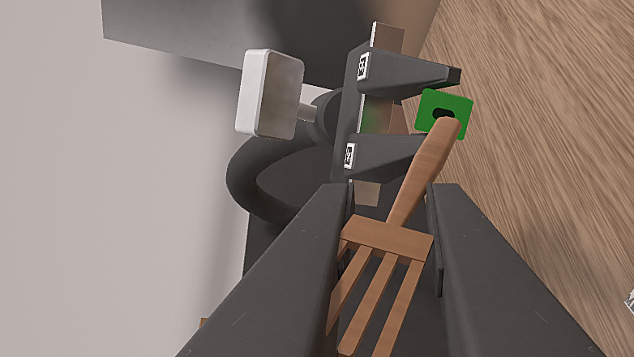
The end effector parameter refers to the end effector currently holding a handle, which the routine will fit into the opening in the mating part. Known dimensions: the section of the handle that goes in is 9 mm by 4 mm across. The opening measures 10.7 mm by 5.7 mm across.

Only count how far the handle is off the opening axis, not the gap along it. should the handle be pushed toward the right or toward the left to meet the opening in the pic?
toward the left
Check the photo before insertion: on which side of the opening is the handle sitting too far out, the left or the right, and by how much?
The right, 2.1 mm
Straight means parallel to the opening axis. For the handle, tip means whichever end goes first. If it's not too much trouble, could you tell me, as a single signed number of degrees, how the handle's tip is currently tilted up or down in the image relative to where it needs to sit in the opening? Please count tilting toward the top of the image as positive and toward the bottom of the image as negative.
+13°
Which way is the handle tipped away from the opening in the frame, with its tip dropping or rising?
rising
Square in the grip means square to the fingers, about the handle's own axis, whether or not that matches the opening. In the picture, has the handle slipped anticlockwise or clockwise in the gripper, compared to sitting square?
clockwise
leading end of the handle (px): (450, 120)
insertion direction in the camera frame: [0.08, -0.24, 0.97]
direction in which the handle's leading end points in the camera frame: [0.26, -0.45, 0.85]
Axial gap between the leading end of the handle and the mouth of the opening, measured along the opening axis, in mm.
Can't tell exactly from nearly end-on: about 53 to 77 mm. A side view would settle it.
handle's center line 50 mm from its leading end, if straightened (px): (455, 135)
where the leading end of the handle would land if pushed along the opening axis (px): (448, 111)
